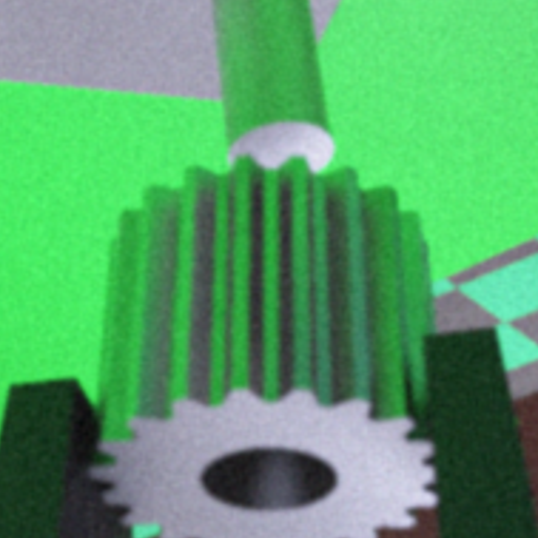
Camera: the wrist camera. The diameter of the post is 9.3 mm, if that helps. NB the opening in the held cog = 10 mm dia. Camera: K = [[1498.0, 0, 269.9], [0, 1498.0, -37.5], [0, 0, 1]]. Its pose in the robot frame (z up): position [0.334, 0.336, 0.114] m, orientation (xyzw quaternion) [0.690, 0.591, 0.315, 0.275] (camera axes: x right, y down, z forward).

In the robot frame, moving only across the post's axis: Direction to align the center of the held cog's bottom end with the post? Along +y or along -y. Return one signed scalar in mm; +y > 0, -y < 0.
2

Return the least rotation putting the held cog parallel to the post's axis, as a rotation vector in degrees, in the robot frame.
[-6, 5, 0]

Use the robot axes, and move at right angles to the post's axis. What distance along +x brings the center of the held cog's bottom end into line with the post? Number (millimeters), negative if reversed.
3

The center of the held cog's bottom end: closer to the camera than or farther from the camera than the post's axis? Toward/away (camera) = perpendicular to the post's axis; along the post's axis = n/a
Closer

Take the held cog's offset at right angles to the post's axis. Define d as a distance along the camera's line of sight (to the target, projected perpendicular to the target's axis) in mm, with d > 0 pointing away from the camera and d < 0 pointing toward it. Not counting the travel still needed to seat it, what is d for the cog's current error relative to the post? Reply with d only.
-3

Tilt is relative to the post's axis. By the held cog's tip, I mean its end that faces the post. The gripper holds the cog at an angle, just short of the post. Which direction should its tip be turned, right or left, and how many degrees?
Left, 6 degrees

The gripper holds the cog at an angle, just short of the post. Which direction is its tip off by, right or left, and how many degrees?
Right, 6 degrees

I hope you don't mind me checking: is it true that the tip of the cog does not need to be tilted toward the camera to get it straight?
No

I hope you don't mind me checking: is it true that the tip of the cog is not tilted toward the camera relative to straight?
Yes

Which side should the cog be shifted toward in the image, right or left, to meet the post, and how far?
Right, 2 mm

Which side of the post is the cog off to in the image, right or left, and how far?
Left, 2 mm
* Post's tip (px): (281, 153)
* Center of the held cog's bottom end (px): (269, 251)
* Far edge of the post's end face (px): (284, 181)
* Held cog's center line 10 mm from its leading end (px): (269, 362)
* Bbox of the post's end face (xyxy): [228, 122, 333, 182]
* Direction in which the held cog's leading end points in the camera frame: [0.00, -0.71, 0.71]
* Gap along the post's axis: 11 mm
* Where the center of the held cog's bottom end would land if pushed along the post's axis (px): (255, 136)
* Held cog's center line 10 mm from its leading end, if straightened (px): (283, 367)
